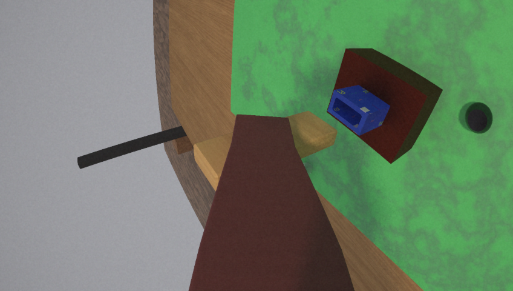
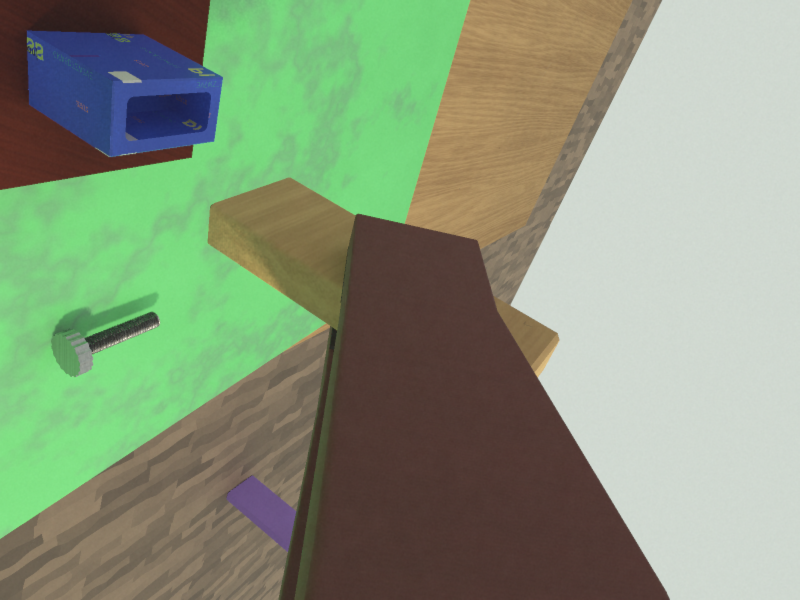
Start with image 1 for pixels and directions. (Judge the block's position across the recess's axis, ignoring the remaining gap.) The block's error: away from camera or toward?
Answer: Toward the camera.
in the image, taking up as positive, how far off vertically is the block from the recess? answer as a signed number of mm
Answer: -4 mm
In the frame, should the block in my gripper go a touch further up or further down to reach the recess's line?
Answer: up
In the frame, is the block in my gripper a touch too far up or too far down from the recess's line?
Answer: down
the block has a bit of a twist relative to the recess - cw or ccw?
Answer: ccw
